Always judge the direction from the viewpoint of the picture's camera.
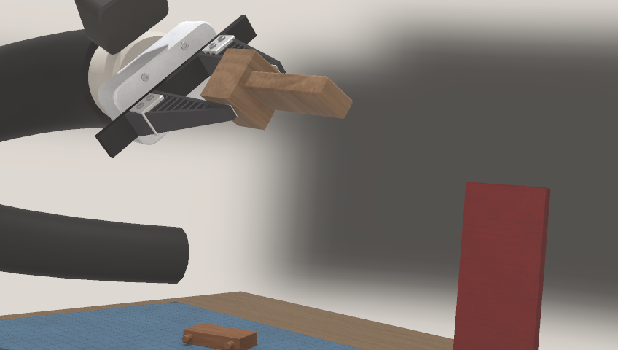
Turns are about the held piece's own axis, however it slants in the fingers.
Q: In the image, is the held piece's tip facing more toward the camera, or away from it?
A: toward

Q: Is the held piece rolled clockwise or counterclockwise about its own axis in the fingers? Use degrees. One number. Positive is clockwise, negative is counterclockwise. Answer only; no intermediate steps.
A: -19.6
